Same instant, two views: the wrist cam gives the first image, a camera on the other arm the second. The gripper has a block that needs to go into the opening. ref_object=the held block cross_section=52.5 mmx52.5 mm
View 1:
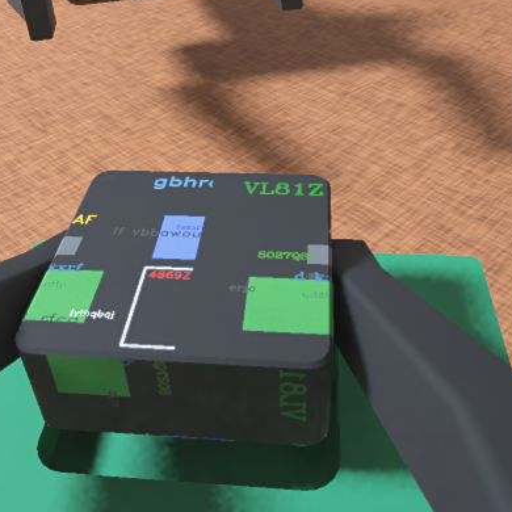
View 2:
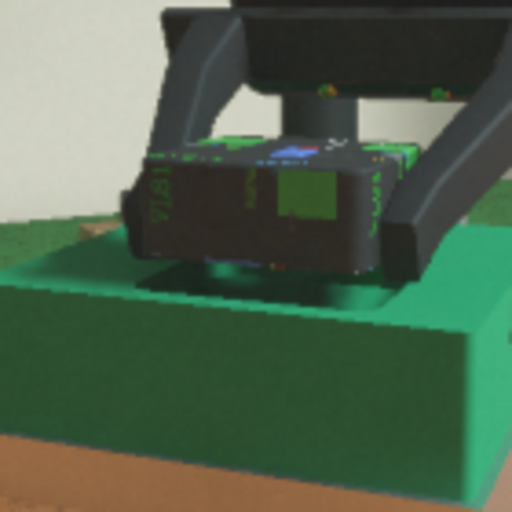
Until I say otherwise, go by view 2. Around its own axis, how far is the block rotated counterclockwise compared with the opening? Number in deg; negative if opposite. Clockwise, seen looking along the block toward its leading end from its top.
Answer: 0.0
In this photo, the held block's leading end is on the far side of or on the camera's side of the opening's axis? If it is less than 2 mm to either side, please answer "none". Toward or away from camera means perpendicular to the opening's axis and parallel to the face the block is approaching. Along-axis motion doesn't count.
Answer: none
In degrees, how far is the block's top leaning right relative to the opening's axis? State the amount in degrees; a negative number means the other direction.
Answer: 0.0
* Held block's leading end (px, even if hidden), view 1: [201, 327]
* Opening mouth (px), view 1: [203, 355]
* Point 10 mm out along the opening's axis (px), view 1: [199, 323]
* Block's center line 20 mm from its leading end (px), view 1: [192, 256]
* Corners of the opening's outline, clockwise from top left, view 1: [108, 260], [335, 269], [341, 493], [26, 469]
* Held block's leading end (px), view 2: [286, 243]
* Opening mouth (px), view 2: [288, 273]
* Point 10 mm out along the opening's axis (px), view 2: [288, 231]
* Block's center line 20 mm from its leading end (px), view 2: [287, 158]
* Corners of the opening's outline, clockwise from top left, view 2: [123, 289], [221, 241], [435, 258], [375, 314]
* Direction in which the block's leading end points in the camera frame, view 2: [0.00, 0.99, 0.12]
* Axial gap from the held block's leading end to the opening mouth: 0.0072 m
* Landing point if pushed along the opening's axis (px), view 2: [286, 274]
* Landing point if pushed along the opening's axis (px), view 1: [203, 350]
